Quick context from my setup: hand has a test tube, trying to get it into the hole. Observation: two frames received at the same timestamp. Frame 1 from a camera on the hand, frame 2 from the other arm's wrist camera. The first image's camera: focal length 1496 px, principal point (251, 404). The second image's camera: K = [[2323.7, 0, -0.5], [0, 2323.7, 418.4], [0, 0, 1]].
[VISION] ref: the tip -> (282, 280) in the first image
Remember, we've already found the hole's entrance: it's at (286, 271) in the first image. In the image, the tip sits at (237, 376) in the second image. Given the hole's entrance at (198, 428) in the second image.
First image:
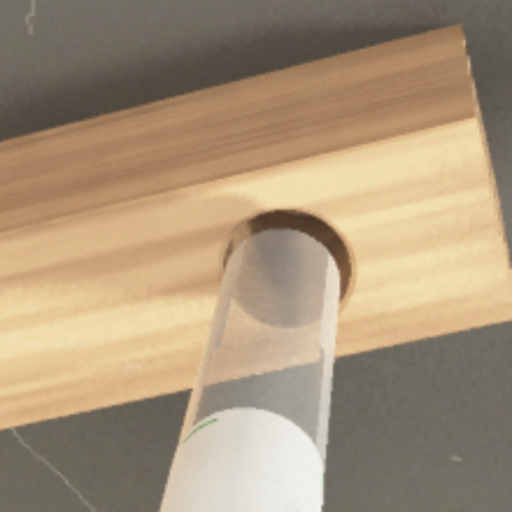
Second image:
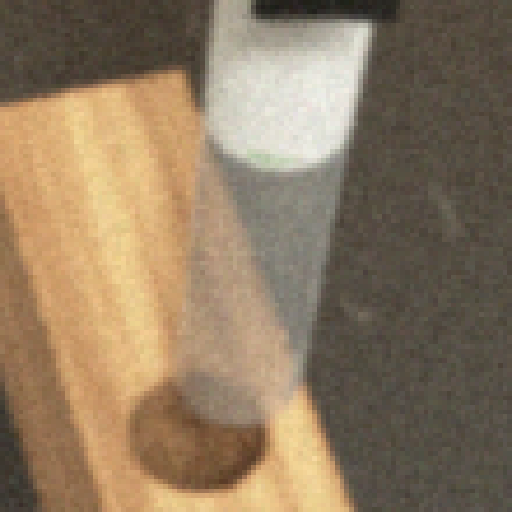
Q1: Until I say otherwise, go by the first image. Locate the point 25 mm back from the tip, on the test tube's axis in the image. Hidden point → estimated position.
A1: (269, 353)
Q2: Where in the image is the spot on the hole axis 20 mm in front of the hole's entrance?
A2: (277, 325)
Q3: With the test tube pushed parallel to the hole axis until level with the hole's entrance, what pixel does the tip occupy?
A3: (288, 245)
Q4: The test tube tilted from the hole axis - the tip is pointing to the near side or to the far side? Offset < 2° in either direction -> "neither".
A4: neither
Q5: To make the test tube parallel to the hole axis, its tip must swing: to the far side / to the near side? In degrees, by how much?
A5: 0.5° to the near side
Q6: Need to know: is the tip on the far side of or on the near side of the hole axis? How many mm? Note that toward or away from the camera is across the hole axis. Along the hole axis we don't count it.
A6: 4 mm to the near side
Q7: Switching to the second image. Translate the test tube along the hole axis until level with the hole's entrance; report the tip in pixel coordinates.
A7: (229, 429)
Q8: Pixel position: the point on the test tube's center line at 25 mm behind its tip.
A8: (253, 270)
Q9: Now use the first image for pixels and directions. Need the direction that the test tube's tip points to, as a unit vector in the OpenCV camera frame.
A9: [0.09, -0.46, 0.89]
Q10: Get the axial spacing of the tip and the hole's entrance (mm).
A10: 14
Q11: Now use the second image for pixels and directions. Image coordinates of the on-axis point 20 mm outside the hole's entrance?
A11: (206, 351)
